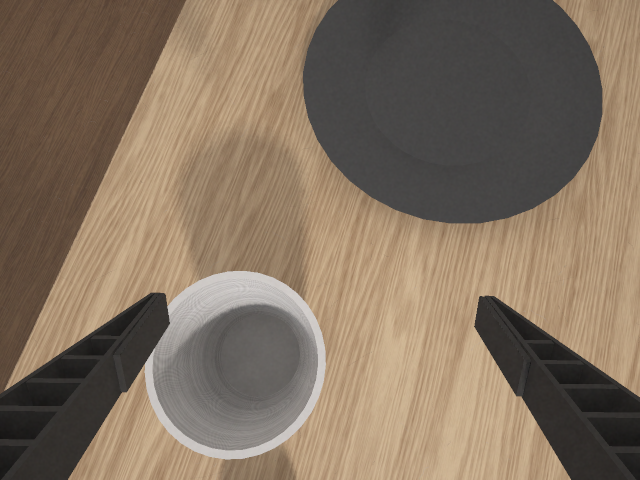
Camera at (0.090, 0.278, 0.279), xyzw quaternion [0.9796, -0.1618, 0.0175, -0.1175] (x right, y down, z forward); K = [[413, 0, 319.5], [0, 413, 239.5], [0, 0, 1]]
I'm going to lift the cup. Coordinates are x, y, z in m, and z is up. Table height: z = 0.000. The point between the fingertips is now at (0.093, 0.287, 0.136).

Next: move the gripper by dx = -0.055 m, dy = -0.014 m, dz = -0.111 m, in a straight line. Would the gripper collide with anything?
Yes.
